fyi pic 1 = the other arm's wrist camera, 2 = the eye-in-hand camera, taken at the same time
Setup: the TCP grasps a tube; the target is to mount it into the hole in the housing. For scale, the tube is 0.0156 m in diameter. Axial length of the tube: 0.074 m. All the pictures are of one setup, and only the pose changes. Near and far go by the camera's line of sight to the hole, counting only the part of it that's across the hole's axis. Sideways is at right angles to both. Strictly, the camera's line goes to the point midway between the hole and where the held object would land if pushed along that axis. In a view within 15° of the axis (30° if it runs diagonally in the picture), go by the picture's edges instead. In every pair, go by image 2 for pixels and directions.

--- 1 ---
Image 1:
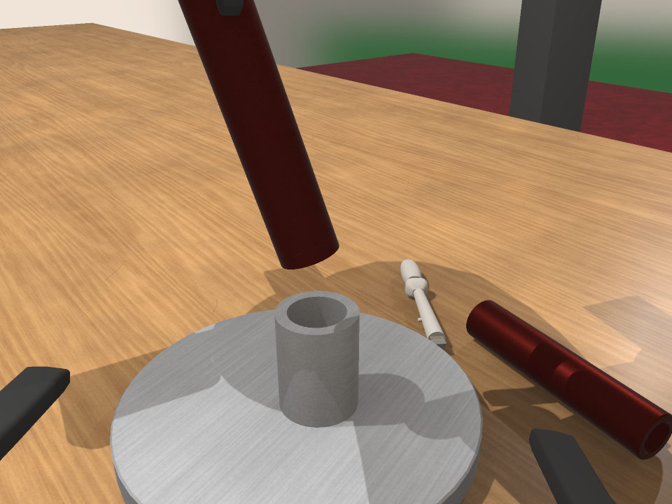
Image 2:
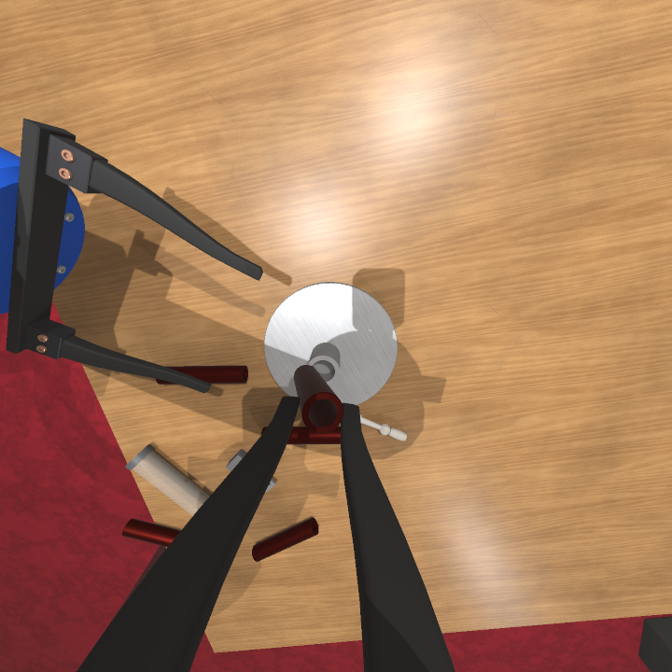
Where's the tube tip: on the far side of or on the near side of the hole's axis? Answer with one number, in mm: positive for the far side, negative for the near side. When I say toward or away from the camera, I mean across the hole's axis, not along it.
-3.6

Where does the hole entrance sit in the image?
[323, 371]

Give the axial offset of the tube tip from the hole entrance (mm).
23.1

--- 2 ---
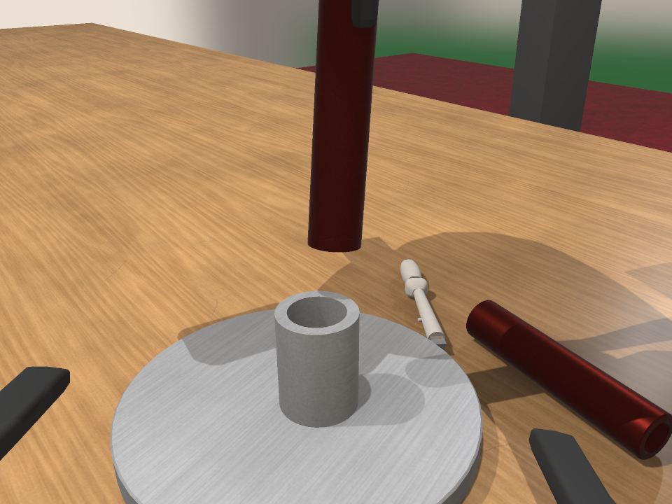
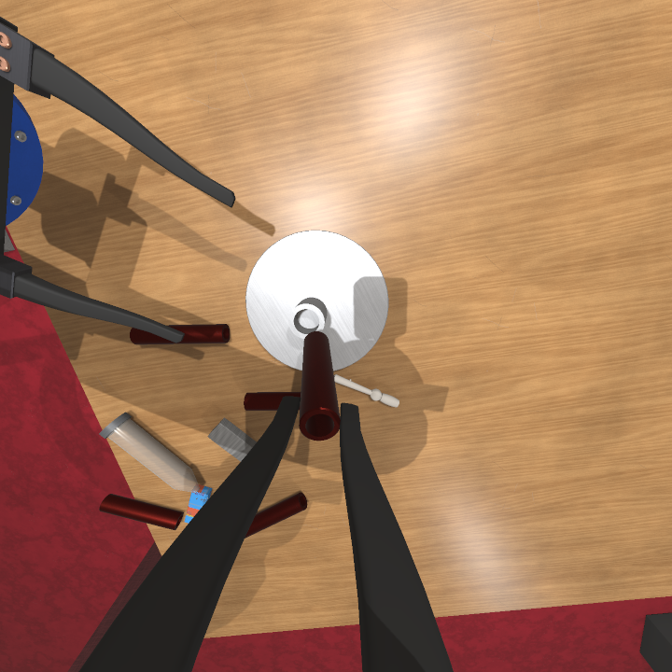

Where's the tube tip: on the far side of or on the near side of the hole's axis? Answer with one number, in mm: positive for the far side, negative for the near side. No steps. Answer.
+5.7

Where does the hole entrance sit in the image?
[306, 321]

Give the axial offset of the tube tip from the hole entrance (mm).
15.5

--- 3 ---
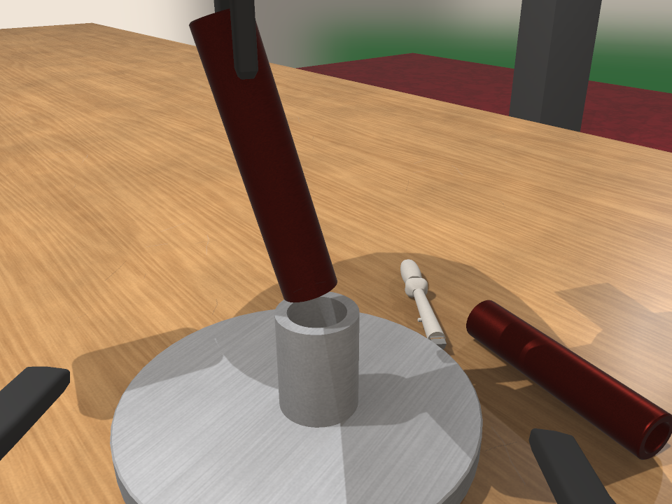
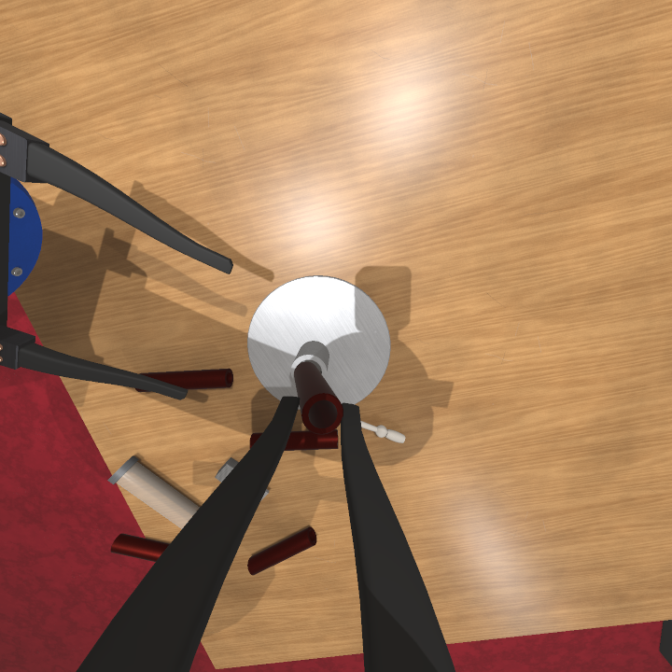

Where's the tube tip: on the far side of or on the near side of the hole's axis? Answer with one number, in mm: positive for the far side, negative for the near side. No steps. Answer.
-1.8

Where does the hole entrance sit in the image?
[308, 371]

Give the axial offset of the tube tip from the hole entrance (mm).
8.1

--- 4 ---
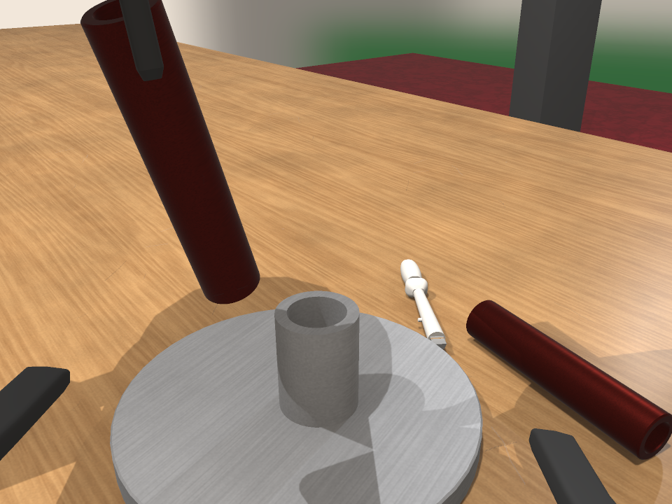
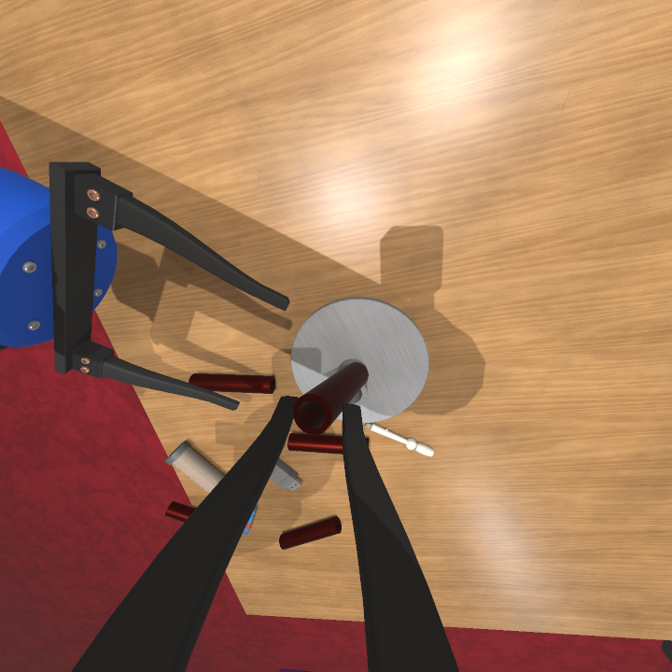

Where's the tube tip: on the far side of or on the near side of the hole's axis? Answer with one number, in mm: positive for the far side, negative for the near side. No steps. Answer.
-23.0

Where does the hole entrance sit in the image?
[349, 393]

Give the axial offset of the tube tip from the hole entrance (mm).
12.9
